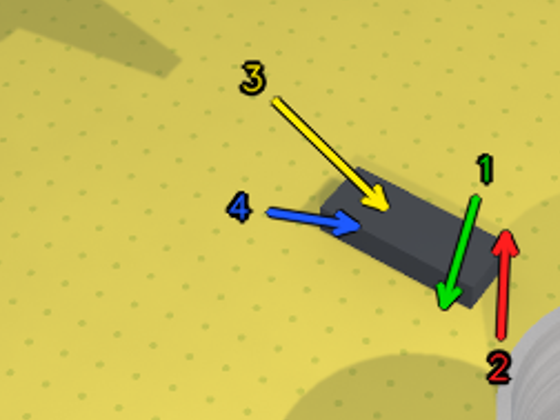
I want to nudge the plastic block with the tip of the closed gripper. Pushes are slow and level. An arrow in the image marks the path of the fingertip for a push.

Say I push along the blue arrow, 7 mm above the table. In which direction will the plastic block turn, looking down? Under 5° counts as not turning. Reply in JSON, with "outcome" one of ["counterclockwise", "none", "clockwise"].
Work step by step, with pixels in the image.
The push goes from (270, 212) to (355, 226).
In the image, it goes mostly right.
The center of mass is at (412, 236).
The push's line passes through the center of mass.
Pushing right, through the center of mass, slides it with almost no turn.
Answer: {"outcome": "none"}
